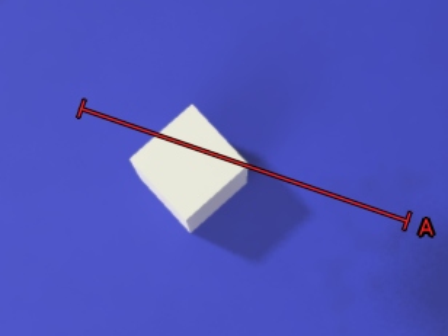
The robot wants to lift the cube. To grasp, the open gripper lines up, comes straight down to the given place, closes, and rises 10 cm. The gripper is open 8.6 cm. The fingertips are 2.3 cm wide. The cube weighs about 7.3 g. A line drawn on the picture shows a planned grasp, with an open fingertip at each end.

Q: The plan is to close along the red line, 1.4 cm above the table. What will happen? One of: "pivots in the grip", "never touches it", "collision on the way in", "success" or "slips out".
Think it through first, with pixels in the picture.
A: Open fingertips: [81, 108] and [407, 221]
Way in: clear.
The fingers overlap it by 0.6 cm from their tips.
Width at the pads: 2.5 cm
Once gripped, the pads press on it head-on.
Weight: about 7.3 g
Center of mass: [191, 171], 0.3 cm horizontally from the middle of where it's gripped
The pads can hold that.
Answer: success
